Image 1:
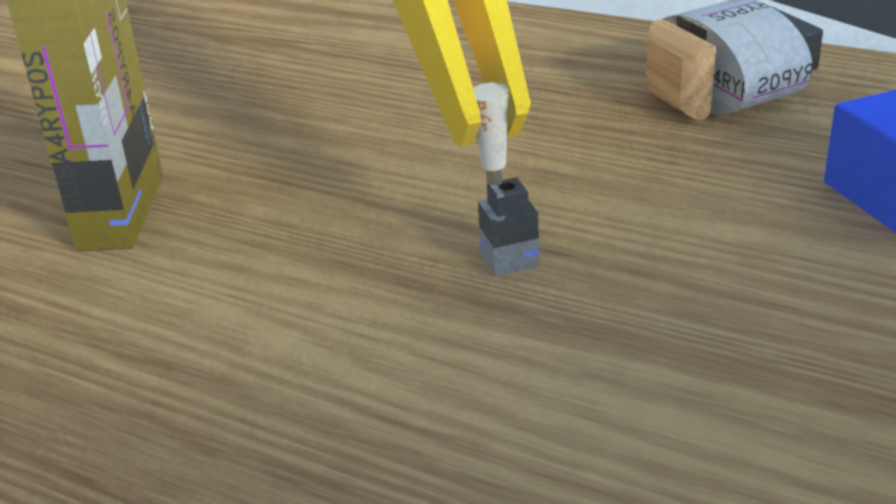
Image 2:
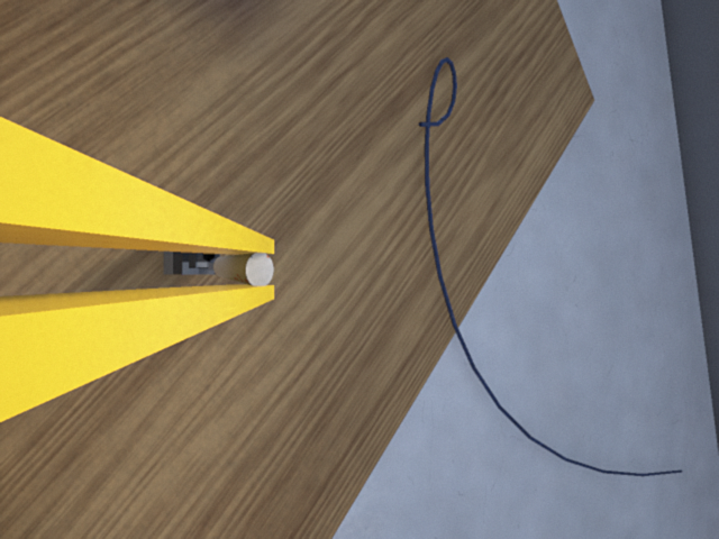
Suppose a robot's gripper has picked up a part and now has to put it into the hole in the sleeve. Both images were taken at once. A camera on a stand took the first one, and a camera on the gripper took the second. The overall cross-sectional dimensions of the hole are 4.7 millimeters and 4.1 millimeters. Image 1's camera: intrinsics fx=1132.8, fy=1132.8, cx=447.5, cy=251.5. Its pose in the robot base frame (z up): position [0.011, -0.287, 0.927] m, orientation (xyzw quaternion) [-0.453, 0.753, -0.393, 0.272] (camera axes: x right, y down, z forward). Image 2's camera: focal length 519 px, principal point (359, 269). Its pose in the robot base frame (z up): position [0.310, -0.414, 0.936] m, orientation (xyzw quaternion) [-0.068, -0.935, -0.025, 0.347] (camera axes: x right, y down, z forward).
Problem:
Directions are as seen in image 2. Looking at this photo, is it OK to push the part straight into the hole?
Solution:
No. Tilt the part's back end 3° up in the image and 3° closer to the camera, pivoting on its tip. Roll it 3° clockwise, as seen from its back end. Move the part 0.004 m up in the image. Then guide it straight in.
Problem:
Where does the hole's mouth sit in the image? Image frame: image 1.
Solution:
(507, 186)
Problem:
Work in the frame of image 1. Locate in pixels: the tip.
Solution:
(494, 181)
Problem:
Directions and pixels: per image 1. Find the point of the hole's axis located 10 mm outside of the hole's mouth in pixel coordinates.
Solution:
(506, 152)
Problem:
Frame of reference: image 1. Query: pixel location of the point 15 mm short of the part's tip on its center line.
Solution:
(491, 131)
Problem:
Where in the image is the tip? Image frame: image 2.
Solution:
(213, 266)
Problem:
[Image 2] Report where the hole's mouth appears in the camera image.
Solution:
(208, 254)
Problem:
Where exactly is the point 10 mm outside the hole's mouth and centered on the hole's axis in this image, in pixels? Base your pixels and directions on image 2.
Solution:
(223, 254)
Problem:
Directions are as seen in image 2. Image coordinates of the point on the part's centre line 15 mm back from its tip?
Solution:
(238, 268)
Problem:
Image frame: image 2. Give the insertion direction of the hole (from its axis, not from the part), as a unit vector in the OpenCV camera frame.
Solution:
[-0.65, 0.00, 0.76]
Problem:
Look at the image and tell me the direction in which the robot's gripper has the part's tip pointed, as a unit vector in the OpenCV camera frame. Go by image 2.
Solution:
[-0.69, -0.05, 0.72]
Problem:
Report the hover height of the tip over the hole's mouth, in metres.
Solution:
0.002
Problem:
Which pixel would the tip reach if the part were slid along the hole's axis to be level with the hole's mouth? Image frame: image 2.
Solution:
(210, 266)
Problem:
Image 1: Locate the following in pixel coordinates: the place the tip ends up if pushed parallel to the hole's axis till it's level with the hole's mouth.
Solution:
(495, 189)
